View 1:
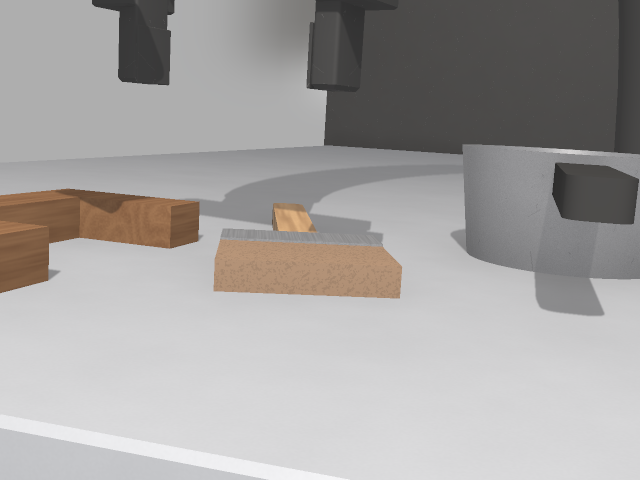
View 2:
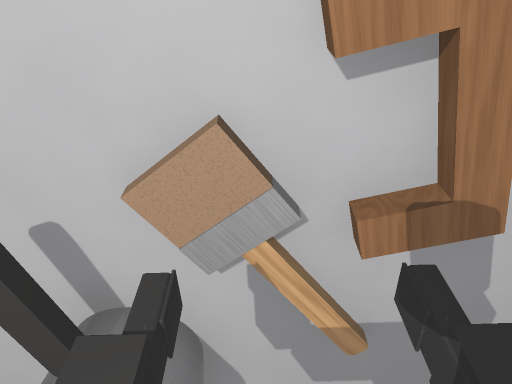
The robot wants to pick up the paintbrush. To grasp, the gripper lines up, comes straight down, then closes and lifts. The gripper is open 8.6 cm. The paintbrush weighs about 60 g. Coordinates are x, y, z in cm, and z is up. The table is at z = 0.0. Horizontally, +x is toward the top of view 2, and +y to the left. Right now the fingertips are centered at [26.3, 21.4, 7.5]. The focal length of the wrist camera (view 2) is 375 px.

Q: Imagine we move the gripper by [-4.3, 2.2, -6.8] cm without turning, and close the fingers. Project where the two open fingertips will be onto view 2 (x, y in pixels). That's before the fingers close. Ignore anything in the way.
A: [169, 254] and [310, 249]

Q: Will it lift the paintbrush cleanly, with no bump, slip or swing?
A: Yes
